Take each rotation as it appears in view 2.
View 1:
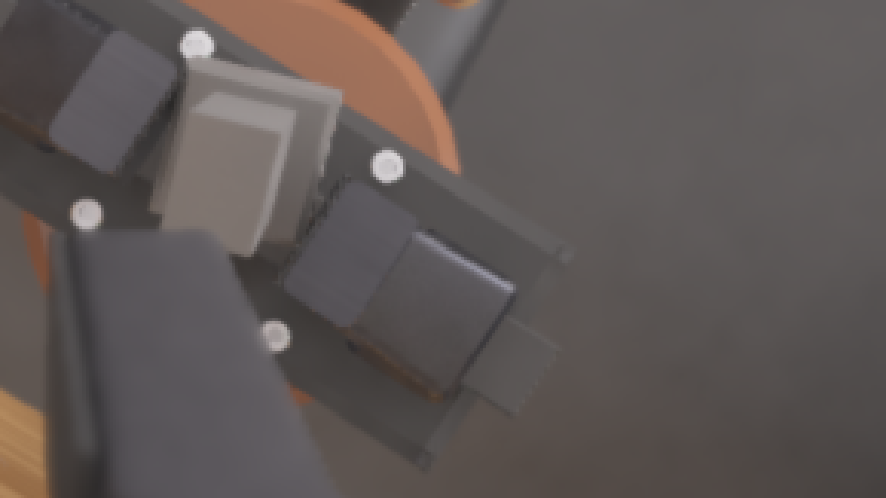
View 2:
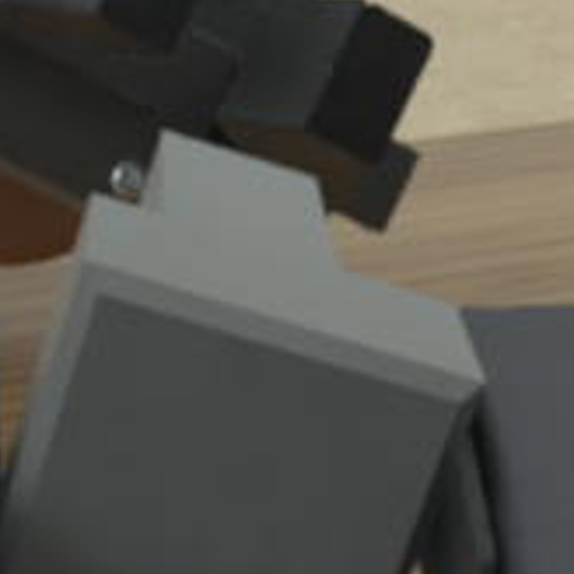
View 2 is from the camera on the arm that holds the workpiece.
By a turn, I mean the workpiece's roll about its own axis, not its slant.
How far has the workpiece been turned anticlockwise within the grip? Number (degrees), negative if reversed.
-18.5
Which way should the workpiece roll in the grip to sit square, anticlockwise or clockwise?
anticlockwise
